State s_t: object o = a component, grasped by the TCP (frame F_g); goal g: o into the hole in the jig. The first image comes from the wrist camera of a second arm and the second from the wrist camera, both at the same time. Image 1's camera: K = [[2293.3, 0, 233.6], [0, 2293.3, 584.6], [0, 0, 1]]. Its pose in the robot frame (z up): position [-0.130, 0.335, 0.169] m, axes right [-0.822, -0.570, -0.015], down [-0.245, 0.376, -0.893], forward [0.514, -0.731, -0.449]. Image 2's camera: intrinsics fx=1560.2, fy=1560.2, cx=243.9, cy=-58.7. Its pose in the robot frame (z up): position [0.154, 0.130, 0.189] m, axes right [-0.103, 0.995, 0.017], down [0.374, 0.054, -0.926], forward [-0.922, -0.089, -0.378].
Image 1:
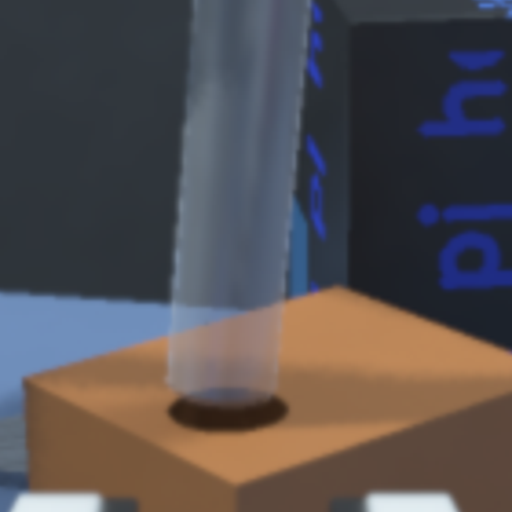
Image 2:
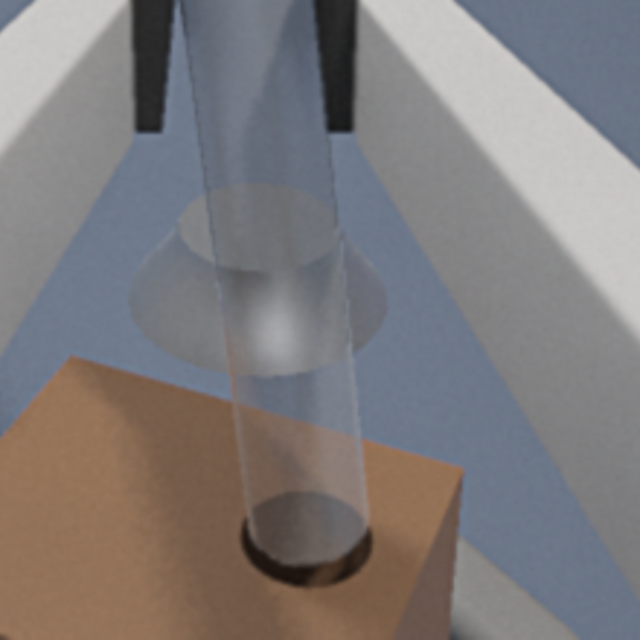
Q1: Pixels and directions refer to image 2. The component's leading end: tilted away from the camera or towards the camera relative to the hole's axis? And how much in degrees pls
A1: 2° towards

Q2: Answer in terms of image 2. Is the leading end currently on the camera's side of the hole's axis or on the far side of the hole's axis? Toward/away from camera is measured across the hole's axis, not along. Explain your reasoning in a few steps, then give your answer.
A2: Image 2: leading end at [309, 527], hole at [306, 537]
Image 1: leading end at [220, 392], hole at [227, 410]
Let g be the gap along the axis, d the offset away from image 2's camera, and s the offset to the right in image 2
s ≈ 0.3 mm
In image 2 it looks 1.1 mm out along the axis: 0.73 g + 0.68 d = 1.1
In image 1 it looks 2.1 mm out along the axis: 0.93 g - 0.21 d - 0.32 s = 2.1
Solving: g = 2.2 mm, d = -0.7 mm
=> Camera's side

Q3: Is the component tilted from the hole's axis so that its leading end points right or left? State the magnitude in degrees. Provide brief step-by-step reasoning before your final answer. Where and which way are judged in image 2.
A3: Leading end at [309, 527]
50 mm back along its center line: [261, 118]
If it were straight, that would be at [326, 124]
The difference has a component of 65.1 px left
At about 10.22 px/mm, that's 65.1 / 10.22 = 6.4 mm
Its top leans asin(6.4 / 50) = 7° that way, so its leading end points right
=> 7° right
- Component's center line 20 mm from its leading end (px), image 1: [233, 229]
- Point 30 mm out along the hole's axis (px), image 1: [223, 168]
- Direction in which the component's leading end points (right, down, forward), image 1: [-0.08, 0.93, 0.36]
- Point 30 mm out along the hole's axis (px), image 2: [315, 310]
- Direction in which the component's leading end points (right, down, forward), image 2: [0.11, 0.93, 0.34]
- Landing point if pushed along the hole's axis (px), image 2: [309, 543]
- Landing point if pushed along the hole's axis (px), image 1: [221, 409]

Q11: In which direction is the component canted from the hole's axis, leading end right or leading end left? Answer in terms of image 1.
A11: Left

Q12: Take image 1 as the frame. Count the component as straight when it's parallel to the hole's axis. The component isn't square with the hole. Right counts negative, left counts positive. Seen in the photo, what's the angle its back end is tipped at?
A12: -5°
